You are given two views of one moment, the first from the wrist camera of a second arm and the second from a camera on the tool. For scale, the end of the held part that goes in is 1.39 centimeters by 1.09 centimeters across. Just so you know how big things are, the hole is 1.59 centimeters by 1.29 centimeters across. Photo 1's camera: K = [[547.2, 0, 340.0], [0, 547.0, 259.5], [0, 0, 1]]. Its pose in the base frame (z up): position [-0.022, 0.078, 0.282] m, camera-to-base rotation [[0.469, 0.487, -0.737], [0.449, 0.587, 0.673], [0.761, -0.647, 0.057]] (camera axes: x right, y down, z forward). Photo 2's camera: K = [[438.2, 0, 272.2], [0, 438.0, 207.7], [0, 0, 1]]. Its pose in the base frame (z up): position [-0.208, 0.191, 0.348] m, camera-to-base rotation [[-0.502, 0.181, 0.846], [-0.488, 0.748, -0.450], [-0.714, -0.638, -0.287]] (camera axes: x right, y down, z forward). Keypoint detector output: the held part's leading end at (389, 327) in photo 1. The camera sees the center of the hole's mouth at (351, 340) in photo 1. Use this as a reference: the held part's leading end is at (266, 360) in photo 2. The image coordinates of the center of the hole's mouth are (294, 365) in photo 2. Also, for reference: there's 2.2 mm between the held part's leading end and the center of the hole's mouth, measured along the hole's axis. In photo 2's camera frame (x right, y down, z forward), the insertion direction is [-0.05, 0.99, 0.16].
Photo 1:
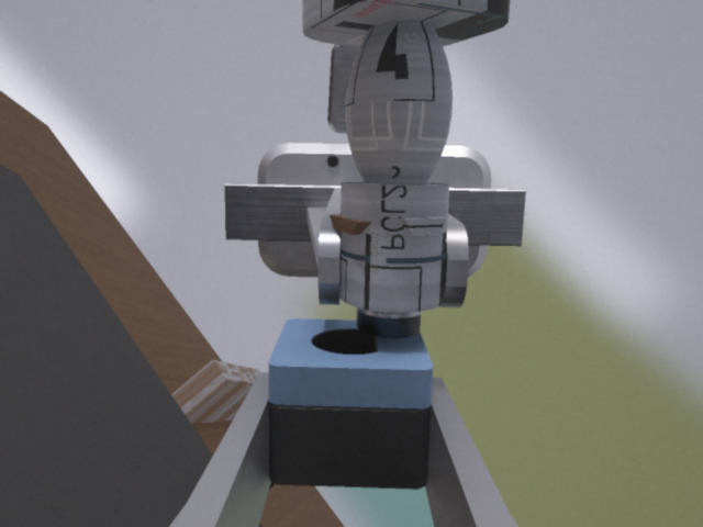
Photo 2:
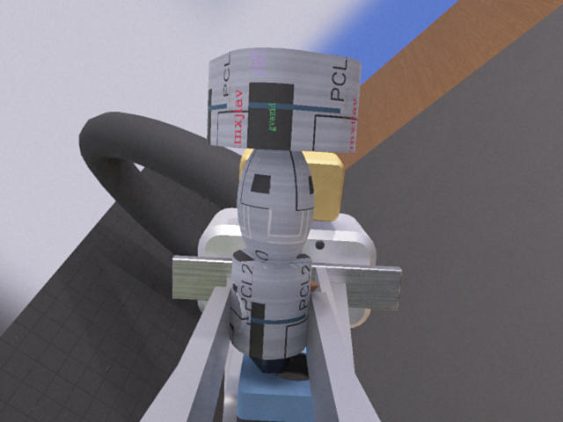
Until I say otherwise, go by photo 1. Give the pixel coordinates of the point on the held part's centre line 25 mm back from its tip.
(393, 209)
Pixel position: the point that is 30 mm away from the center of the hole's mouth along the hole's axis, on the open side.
(354, 195)
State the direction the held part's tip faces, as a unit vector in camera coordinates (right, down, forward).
[-0.02, 0.98, 0.18]
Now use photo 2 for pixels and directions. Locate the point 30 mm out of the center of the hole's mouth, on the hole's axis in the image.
(300, 264)
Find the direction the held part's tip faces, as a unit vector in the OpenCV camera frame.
[-0.05, 0.99, 0.16]
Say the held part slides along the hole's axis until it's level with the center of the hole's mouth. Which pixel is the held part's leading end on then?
(266, 368)
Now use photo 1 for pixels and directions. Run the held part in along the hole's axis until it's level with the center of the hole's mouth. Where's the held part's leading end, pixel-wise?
(388, 338)
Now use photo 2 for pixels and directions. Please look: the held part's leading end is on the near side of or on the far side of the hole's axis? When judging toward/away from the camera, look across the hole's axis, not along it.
Near side
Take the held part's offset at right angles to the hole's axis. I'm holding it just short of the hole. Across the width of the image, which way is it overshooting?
To the left.
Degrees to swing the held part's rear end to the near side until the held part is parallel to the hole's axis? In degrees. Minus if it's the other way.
0
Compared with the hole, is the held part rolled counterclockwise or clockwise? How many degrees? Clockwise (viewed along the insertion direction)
Counterclockwise, 26°
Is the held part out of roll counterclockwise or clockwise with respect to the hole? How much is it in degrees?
Counterclockwise, 26°
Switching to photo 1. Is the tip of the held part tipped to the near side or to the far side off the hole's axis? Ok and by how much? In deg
0°
